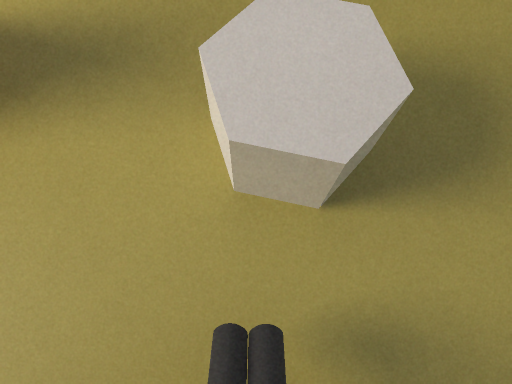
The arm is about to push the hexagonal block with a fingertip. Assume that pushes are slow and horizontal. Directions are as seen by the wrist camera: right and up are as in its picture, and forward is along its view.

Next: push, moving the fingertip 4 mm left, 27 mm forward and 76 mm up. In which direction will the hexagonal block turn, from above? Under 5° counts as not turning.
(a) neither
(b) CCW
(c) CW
c
